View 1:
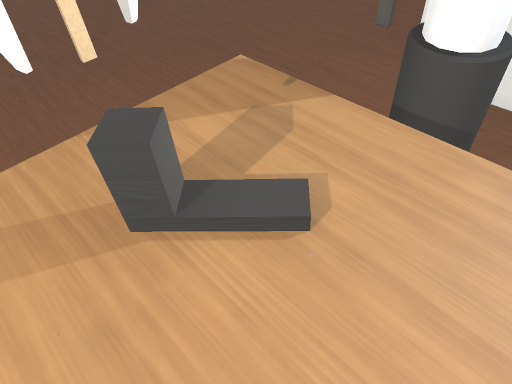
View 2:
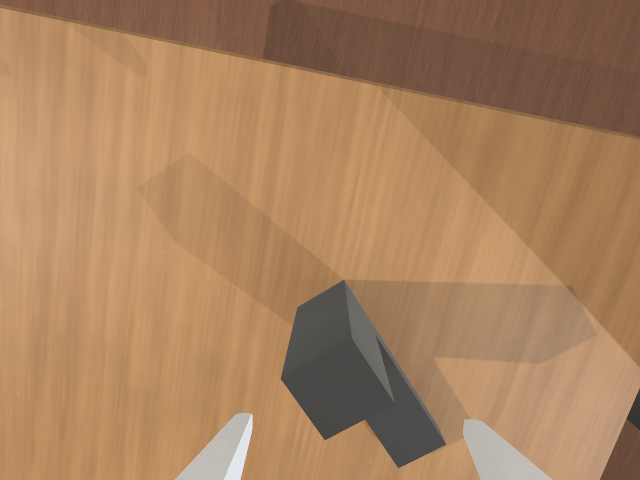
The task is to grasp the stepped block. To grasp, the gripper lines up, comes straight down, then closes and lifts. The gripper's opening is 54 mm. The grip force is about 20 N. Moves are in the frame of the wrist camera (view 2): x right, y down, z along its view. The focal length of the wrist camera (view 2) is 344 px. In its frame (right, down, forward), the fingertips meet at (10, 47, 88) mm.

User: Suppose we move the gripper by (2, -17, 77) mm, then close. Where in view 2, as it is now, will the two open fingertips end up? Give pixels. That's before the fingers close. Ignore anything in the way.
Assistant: (286, 300) and (399, 303)

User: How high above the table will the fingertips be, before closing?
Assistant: 25 mm

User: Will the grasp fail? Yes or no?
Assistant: Yes

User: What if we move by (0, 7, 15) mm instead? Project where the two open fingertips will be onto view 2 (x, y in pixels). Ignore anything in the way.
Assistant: (262, 418) and (442, 423)

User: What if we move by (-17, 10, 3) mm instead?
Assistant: (190, 452) and (393, 458)

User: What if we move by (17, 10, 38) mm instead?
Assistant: (318, 392) and (465, 396)

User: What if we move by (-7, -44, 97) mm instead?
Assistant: (274, 245) and (374, 246)
